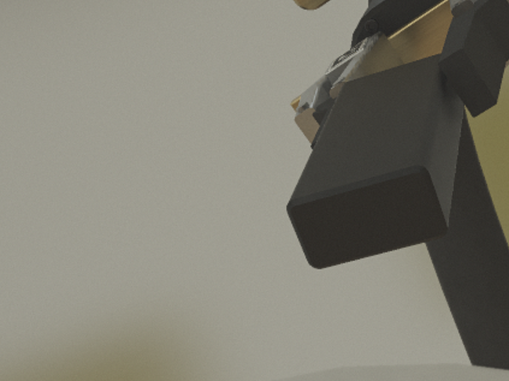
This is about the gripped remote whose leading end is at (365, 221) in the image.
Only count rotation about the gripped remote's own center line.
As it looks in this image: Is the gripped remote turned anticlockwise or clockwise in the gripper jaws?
clockwise
